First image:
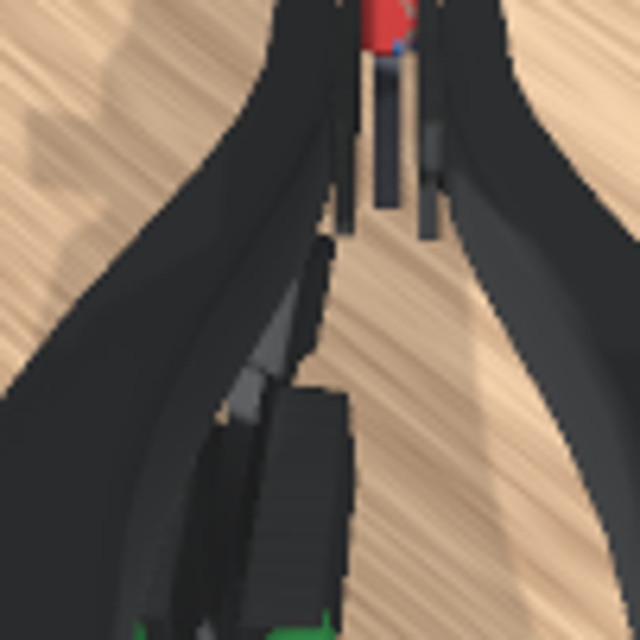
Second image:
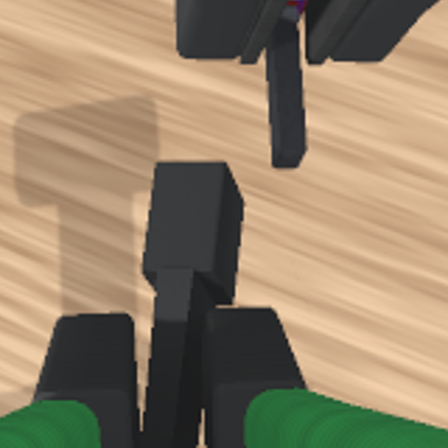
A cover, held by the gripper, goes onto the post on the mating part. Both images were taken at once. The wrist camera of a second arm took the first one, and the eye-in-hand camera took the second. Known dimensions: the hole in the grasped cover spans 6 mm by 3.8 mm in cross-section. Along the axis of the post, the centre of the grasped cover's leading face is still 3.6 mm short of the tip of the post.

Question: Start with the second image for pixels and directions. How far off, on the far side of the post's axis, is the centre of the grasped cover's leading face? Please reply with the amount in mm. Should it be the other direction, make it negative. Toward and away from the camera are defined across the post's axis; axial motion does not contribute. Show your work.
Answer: The second image: leading end at (201, 181), post at (289, 162)
The first image: leading end at (289, 239), post at (387, 201)
Let g be the gap along the axis, d the offset away from the second image's camera, and s the offset to the right in the second image
s ≈ -10.8 mm
In the second image it looks 1.5 mm out along the axis: 0.93 g + 0.36 d + 0.01 s = 1.5
In the first image it looks 4.5 mm out along the axis: 0.92 g - 0.39 d + 0.07 s = 4.5
Solving: g = 3.6 mm, d = -4.9 mm
So: -4.9
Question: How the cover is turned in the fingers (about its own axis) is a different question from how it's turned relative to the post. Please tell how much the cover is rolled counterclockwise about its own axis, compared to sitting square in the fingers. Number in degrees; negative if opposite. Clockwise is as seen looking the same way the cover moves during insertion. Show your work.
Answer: Across its leading end, its midline runs from (166, 181) to (236, 181)
Square in the fingers, that would run from (165, 177) to (237, 185)
So it's rolled about 14° counterclockwise
So: +14
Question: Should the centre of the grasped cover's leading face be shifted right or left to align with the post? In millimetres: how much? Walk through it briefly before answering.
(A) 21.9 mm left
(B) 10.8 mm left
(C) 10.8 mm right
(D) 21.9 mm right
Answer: Leading end at (201, 181), post at (289, 162)
Gap along the axis ≈ 3.6 mm
Pushed straight on, it lands at (200, 152)
Its miss has a component of 89.1 px left
Scale that way ≈ 8.24 px/mm
Offset = 89.1 / 8.24 = 10.8 mm
So: C
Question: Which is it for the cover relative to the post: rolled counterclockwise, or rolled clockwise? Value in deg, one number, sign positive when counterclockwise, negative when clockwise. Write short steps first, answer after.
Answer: Across its leading end, its midline runs from (166, 181) to (236, 181)
Matched to the post, that would run from (165, 175) to (237, 187)
So it's rolled about 20° counterclockwise
So: +20
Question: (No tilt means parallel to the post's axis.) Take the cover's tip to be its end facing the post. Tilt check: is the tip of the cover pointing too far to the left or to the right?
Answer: right
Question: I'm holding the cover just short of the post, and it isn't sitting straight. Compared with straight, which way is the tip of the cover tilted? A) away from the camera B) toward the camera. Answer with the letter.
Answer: A
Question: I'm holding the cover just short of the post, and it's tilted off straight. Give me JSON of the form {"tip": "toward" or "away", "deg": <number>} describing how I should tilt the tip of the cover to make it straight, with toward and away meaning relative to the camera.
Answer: {"tip": "toward", "deg": 7}
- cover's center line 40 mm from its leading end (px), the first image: (231, 559)
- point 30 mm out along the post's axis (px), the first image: (385, 433)
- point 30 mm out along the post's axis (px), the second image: (306, 401)
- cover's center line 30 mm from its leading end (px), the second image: (172, 425)
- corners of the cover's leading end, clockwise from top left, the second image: (154, 159), (227, 159), (246, 202), (178, 201)
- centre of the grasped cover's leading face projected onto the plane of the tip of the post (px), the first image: (289, 210)
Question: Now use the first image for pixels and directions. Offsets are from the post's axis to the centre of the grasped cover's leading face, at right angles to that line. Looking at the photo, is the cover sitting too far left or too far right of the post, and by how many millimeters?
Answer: Too far left, 11.6 mm
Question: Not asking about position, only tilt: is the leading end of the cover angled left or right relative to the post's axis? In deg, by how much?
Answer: right, 10°
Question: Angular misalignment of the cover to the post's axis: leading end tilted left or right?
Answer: right
